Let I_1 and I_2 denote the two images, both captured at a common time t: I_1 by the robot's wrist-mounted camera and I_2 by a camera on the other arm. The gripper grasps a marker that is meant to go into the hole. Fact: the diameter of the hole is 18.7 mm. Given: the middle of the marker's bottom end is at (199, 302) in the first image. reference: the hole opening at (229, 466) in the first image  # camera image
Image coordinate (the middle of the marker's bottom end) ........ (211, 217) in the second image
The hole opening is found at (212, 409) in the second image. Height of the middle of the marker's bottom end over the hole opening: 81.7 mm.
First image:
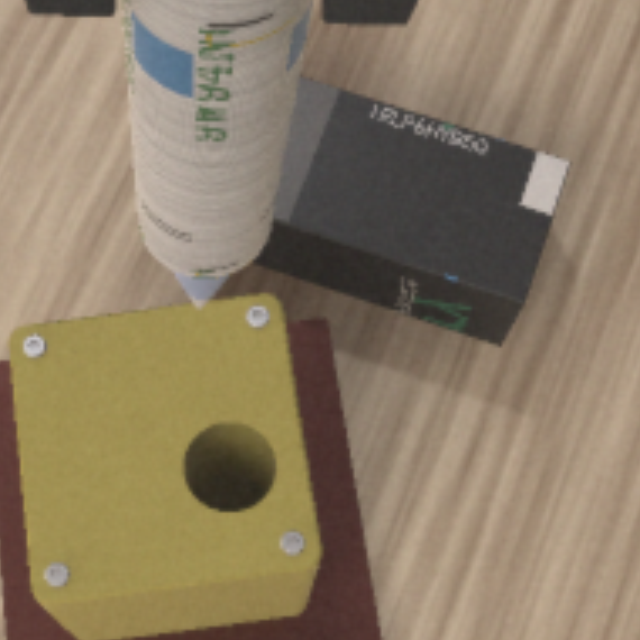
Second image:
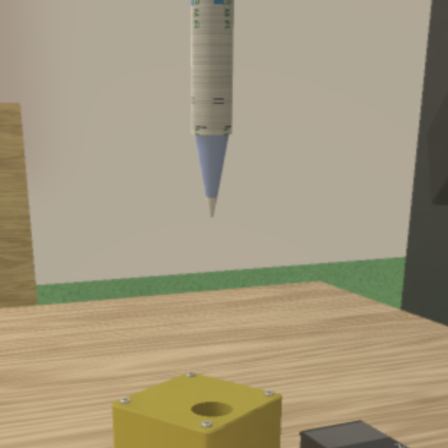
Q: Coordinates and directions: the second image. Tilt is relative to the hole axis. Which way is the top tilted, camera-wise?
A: Toward the camera.

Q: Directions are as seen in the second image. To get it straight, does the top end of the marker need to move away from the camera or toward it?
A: Away

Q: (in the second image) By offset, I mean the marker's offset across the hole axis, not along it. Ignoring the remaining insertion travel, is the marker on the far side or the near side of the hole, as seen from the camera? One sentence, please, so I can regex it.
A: It is on the far side.

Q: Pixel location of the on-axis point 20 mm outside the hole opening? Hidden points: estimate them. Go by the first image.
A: (228, 439)

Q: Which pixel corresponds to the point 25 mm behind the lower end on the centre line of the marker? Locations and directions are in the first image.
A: (203, 235)

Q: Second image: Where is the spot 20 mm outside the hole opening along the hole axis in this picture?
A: (212, 365)

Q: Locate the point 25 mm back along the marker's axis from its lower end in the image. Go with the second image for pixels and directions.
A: (211, 151)

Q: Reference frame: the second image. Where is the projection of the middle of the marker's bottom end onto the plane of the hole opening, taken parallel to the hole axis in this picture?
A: (211, 405)

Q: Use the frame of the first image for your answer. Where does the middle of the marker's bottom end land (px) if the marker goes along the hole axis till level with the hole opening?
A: (213, 454)
